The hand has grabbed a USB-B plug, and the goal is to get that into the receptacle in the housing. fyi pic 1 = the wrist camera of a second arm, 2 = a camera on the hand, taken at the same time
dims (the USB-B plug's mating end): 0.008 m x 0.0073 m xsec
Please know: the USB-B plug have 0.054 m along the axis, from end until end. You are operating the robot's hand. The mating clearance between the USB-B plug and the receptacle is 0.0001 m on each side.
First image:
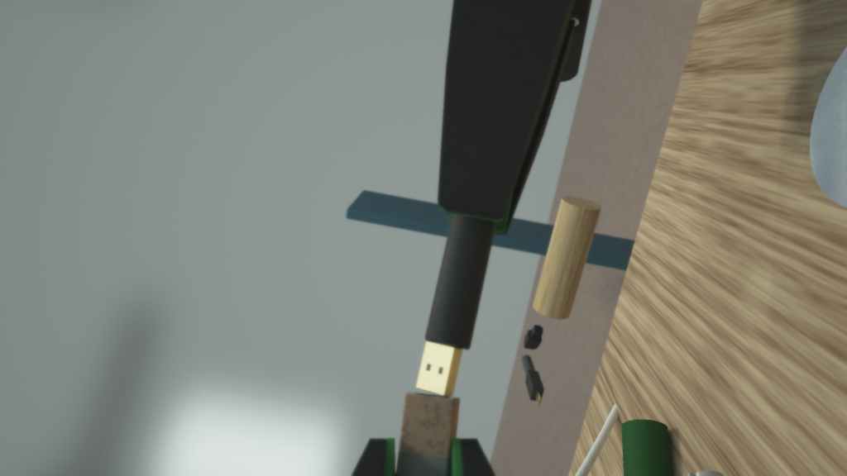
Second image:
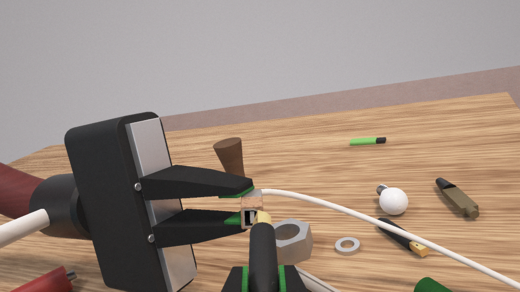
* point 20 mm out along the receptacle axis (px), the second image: (252, 237)

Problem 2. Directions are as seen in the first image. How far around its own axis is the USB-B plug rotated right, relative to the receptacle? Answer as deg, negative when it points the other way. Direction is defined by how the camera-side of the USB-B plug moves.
-20
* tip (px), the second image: (262, 218)
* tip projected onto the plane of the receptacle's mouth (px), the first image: (436, 395)
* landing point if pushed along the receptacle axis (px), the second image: (262, 217)
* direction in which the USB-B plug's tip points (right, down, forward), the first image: [-0.22, 0.96, -0.17]
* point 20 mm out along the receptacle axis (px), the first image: (442, 313)

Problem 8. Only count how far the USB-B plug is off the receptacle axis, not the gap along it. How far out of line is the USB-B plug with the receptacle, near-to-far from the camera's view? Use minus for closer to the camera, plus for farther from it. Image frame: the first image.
+4.9 mm

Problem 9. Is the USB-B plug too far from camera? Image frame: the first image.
Yes
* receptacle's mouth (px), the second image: (252, 218)
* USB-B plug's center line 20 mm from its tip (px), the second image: (262, 242)
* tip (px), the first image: (436, 392)
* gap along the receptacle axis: 0.6 mm

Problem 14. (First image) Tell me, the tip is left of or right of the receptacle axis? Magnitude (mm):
0.7 mm right

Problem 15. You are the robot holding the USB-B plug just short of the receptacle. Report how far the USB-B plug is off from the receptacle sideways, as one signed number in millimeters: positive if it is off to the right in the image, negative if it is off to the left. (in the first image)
+0.7 mm
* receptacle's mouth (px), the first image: (433, 395)
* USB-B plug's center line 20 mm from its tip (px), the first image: (453, 314)
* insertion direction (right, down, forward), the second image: [-0.03, -0.25, 0.97]

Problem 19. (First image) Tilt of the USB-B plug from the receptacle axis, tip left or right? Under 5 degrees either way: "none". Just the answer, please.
left

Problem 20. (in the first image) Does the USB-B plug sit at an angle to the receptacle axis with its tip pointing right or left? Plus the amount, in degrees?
6 degrees left

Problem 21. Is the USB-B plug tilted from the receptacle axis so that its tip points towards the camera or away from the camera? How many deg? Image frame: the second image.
7 degrees towards

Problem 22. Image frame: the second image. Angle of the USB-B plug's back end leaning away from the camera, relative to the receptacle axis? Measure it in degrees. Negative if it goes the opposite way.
7
